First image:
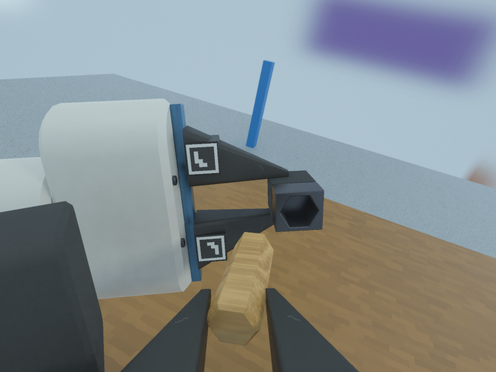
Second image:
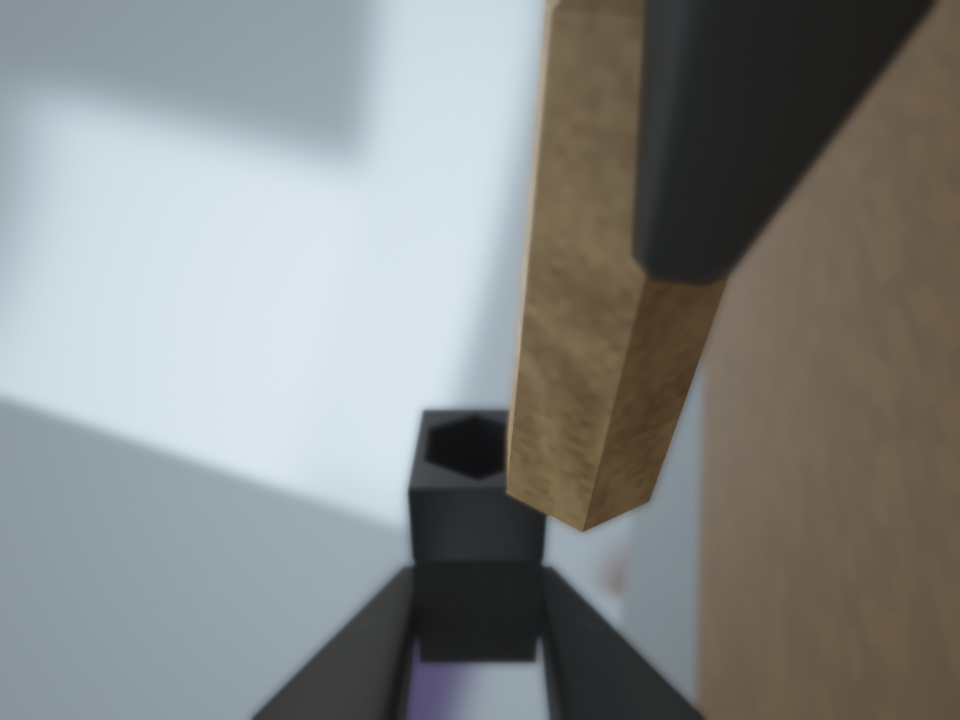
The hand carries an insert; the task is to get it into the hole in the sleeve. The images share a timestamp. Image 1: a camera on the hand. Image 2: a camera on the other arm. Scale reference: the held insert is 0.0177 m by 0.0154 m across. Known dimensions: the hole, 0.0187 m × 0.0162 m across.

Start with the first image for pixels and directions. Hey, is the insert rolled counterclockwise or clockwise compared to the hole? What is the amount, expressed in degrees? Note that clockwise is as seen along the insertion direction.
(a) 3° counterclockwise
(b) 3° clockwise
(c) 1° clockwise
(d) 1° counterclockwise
b
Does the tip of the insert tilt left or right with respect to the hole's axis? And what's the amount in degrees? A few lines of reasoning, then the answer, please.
Tip at [254, 246]
30 mm back along its center line: [241, 291]
If it were straight, that would be at [259, 290]
The difference has a component of 17.7 px left
At about 2.8 px/mm, that's 17.7 / 2.8 = 6.3 mm
Its tail end leans asin(6.3 / 30) = 12° that way, so its tip points right
Final answer: 12° right
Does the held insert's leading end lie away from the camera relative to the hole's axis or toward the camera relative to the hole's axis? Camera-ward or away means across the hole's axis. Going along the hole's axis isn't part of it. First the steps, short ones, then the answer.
The first image: tip at [254, 246], hole at [299, 212]
The second image: tip at [573, 473], hole at [478, 443]
Let g be the gap along the axis, d the offset away from the first image's camera, and s the offset to the right in the first image
s ≈ -24.9 mm
In the first image it looks 4.6 mm out along the axis: 0.44 g + 0.88 d + 0.18 s = 4.6
In the second image it looks -3.5 mm out along the axis: 0.83 g + 0.14 d + 0.54 s = -3.5
Solving: g = 11.2 mm, d = 4.7 mm
Final answer: Away
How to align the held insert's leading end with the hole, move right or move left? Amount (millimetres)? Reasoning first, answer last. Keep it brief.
Tip at [254, 246], hole at [299, 212]
Gap along the axis ≈ 11.1 mm
Pushed straight in, it lands at [253, 234]
Its miss has a component of 51.1 px left
Scale that way ≈ 2.05 px/mm
Offset = 51.1 / 2.05 = 24.9 mm
Final answer: 24.9 mm right
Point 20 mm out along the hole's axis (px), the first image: [309, 231]
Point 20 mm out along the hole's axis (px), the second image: [478, 328]
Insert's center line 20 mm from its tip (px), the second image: [602, 329]
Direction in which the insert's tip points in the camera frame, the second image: [-0.03, 0.79, 0.61]
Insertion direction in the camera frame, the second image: [0.00, 0.90, 0.43]
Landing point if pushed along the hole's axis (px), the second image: [566, 546]
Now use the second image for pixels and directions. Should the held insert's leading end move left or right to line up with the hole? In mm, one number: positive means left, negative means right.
12.9
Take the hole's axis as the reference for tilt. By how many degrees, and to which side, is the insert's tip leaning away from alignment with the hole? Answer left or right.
3 degrees, left
